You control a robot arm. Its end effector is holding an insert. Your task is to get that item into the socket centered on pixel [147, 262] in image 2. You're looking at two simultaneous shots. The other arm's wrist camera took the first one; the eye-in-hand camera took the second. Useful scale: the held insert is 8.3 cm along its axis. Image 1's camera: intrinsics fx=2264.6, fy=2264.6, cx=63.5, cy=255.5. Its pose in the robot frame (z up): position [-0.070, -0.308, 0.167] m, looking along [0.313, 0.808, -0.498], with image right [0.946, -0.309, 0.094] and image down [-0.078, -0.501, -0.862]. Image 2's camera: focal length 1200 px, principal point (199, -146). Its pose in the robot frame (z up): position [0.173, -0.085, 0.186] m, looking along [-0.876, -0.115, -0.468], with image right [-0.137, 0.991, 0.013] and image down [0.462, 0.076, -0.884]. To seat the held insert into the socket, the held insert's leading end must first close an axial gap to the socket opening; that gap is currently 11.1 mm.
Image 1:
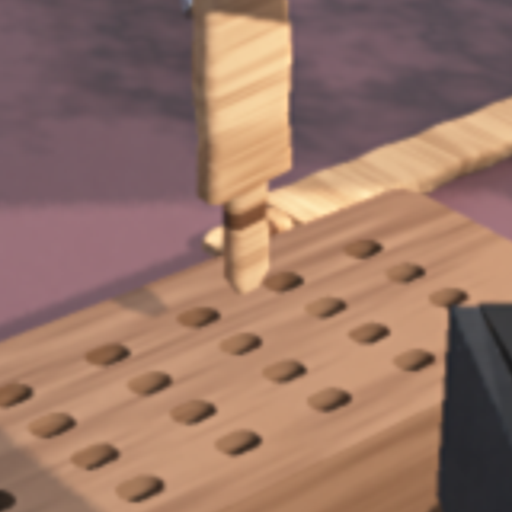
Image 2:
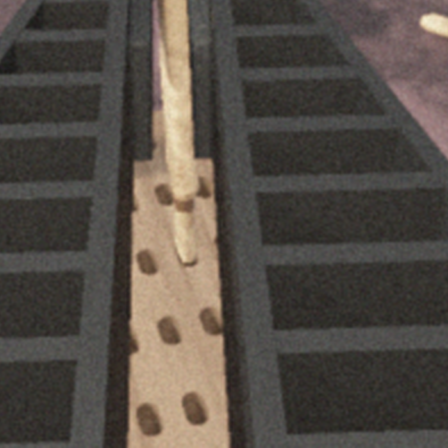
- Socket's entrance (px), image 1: (193, 412)
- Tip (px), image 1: (246, 286)
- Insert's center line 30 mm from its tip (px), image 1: (241, 69)
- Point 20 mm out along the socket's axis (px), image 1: (215, 260)
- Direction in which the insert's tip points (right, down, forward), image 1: [0.07, 0.78, 0.62]
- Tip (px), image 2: (187, 257)
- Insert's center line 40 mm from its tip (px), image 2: (174, 34)
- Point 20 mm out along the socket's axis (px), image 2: (147, 176)
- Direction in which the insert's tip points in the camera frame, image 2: [0.05, 0.96, 0.27]
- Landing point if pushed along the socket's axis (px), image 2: (186, 304)
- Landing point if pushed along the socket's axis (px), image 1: (233, 367)

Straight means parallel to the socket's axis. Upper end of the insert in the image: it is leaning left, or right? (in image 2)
left

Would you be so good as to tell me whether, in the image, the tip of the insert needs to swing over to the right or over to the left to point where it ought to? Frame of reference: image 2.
It needs to swing 3.2° over to the left.

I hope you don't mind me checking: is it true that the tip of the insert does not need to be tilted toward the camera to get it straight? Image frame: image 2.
Yes

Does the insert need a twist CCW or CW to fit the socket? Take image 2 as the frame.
It needs a 6.4° twist CCW.

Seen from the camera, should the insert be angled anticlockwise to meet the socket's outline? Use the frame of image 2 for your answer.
Yes

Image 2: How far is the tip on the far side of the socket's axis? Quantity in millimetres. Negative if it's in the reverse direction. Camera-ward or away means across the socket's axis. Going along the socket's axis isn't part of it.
-9.4

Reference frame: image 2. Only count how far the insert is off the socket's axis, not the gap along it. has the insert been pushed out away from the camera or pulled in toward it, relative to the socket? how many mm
pulled in toward the camera, 9.4 mm

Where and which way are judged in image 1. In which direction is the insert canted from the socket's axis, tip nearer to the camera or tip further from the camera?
Further

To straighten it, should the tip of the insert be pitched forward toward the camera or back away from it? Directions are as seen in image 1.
The tip should be pitched forward toward the camera.

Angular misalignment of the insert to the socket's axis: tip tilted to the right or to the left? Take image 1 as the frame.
Right

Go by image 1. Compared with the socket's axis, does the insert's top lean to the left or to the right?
Left
